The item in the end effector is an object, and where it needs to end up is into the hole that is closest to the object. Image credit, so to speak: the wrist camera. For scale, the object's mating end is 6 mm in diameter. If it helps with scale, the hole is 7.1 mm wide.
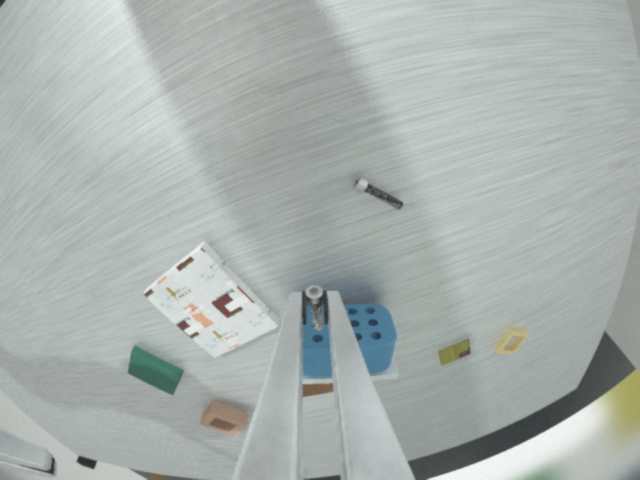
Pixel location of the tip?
(318, 326)

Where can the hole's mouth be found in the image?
(317, 338)

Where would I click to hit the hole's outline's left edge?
(312, 338)

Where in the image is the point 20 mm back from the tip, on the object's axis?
(315, 305)

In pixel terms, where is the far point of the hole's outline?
(317, 334)

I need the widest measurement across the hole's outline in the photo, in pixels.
11

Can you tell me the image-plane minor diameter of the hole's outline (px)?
8

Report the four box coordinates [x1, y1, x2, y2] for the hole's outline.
[312, 334, 323, 342]

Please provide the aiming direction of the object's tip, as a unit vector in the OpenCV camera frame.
[0.07, 0.79, 0.60]

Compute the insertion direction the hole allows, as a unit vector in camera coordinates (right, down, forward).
[0.02, 0.89, 0.46]

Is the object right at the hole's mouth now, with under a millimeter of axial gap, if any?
No

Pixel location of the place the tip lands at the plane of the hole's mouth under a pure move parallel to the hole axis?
(318, 342)

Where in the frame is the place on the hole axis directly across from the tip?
(317, 323)

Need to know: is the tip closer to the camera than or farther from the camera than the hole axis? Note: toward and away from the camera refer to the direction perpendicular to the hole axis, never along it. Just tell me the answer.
Closer

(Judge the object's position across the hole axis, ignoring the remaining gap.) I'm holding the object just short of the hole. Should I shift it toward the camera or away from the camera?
I should shift it away from the camera.

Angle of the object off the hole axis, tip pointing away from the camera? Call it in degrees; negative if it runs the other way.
10

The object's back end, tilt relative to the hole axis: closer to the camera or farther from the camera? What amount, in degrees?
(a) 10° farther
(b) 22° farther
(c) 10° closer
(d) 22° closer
c

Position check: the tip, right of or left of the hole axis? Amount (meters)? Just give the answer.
0.001 m right
